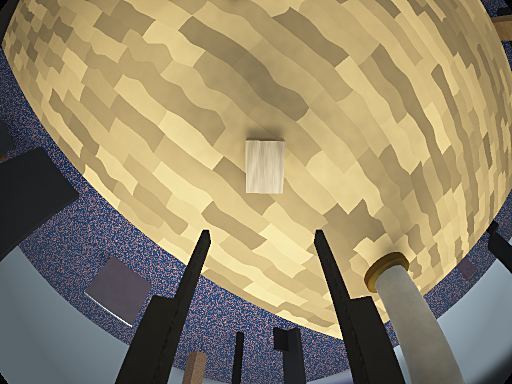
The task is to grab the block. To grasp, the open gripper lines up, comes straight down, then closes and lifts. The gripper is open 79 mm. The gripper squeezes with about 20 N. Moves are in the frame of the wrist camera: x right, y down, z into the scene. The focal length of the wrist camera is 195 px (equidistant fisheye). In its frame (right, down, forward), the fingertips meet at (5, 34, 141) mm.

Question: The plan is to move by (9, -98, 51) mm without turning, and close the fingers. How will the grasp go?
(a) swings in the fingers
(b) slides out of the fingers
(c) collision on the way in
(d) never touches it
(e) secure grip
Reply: d

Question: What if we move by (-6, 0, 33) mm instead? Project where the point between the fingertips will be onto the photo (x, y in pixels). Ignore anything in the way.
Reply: (254, 229)

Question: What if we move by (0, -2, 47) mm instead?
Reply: (260, 224)

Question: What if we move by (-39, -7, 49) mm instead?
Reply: (221, 218)

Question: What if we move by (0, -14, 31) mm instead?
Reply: (261, 214)
